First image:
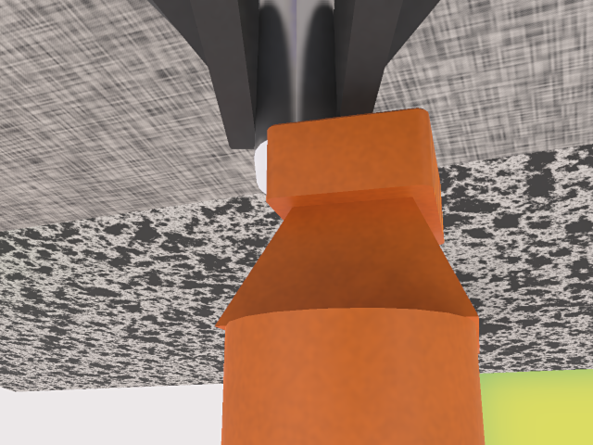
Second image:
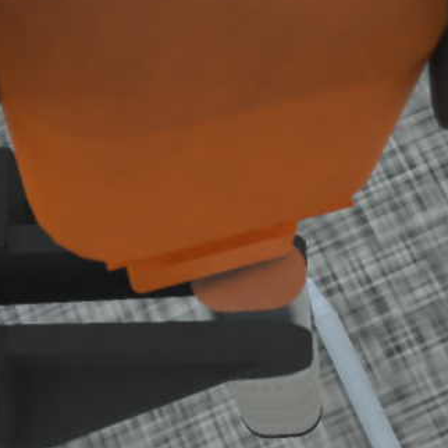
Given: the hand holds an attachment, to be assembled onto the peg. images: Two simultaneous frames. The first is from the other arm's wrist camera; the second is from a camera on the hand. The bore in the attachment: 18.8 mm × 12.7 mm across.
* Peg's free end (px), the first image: (296, 170)
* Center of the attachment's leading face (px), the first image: (362, 157)
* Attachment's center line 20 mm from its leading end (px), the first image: (366, 315)
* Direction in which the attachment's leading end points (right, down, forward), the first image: [0.00, -0.95, 0.30]
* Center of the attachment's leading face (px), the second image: (196, 219)
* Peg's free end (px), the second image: (248, 274)
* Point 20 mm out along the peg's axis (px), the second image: (235, 223)
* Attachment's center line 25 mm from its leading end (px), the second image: (205, 143)
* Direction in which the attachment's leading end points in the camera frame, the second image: [-0.06, 0.37, 0.93]
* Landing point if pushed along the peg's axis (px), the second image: (199, 225)
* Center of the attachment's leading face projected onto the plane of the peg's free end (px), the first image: (361, 140)
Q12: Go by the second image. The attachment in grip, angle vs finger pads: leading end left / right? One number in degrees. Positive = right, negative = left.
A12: -3
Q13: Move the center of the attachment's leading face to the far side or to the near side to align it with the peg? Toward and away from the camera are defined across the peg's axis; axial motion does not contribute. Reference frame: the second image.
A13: Near side
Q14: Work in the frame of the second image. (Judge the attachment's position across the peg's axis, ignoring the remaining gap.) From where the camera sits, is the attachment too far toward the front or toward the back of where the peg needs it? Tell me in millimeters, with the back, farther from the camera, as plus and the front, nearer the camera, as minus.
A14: +10 mm
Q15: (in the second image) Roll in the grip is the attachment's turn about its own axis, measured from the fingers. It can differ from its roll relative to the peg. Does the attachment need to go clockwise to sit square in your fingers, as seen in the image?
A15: Yes
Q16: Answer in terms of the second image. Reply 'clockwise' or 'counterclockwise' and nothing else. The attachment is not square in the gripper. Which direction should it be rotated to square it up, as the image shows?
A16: clockwise
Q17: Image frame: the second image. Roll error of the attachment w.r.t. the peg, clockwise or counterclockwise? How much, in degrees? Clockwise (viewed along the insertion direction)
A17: 15° counterclockwise
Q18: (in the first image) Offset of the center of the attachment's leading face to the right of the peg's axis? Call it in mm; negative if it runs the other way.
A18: 9
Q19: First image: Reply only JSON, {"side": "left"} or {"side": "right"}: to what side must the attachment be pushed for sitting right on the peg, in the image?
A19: {"side": "left"}
